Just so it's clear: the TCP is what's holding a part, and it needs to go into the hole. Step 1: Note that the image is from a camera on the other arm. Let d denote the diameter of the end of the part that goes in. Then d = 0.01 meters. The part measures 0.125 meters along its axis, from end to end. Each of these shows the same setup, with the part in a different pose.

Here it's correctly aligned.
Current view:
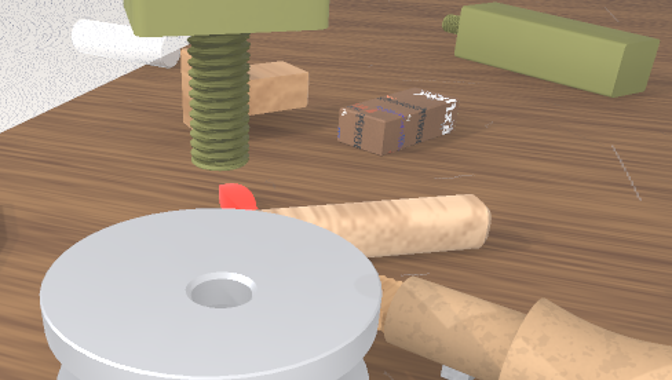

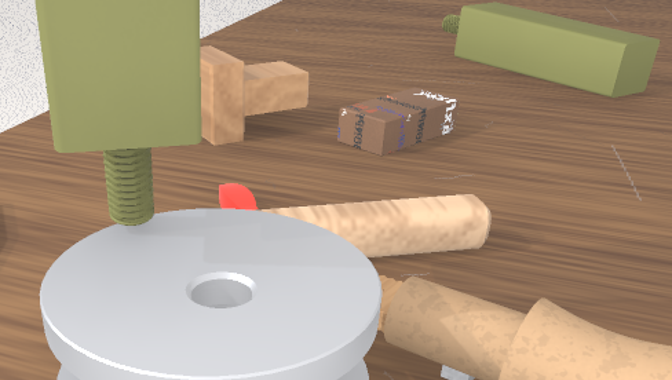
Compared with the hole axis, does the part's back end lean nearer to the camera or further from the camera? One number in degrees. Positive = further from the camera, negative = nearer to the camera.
-9
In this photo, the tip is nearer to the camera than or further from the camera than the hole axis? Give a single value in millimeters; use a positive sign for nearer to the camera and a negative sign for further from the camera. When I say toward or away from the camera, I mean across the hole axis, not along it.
-29.2
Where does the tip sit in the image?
(131, 214)

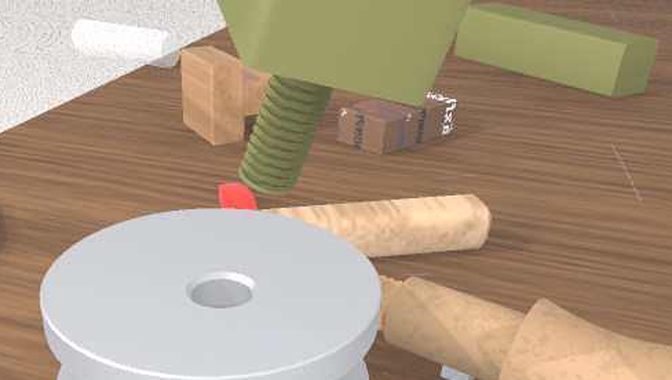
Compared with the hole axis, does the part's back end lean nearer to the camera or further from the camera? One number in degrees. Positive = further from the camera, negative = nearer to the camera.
-8
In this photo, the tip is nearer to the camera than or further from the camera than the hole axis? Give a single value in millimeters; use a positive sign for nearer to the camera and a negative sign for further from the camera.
2.5
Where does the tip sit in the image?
(266, 180)

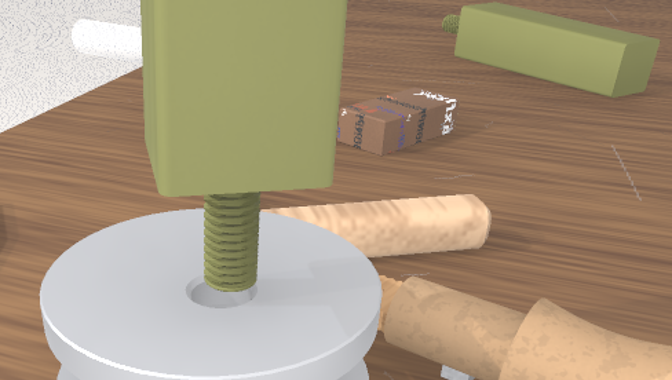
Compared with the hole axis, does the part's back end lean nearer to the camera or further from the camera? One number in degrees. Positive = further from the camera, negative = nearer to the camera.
-1
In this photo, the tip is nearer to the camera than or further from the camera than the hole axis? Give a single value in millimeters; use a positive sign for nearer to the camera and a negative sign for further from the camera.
1.2
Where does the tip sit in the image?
(230, 279)
